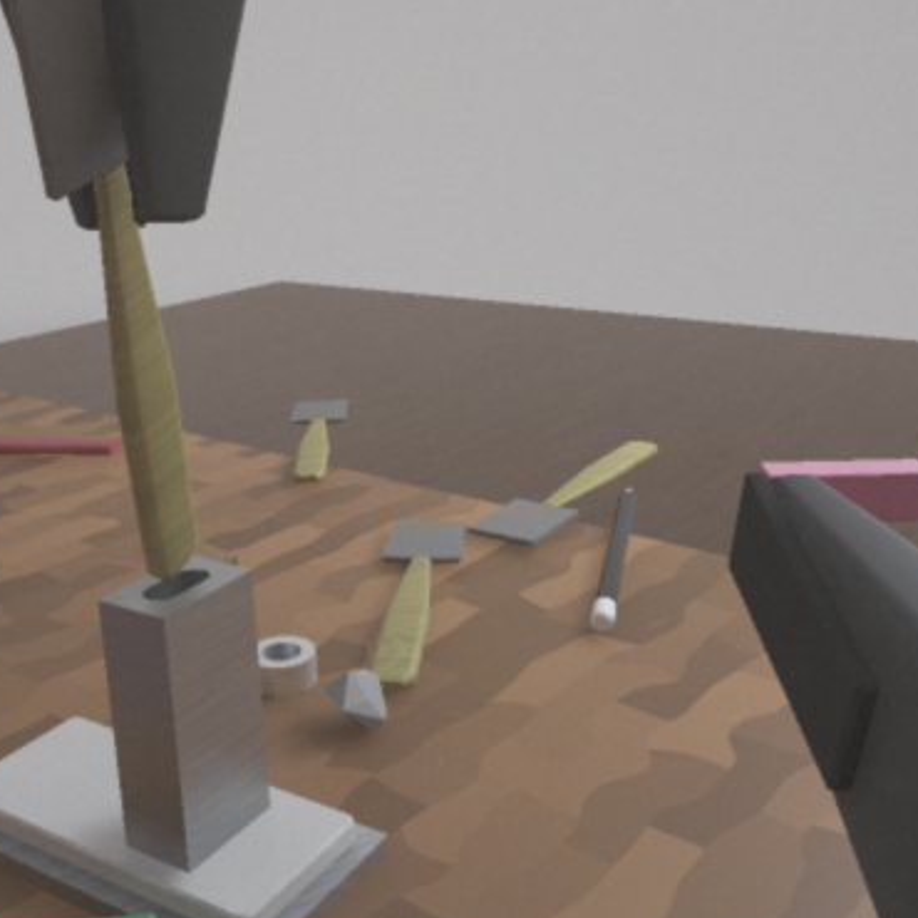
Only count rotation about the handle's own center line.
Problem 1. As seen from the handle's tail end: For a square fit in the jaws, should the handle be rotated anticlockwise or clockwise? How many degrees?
clockwise, 8 degrees
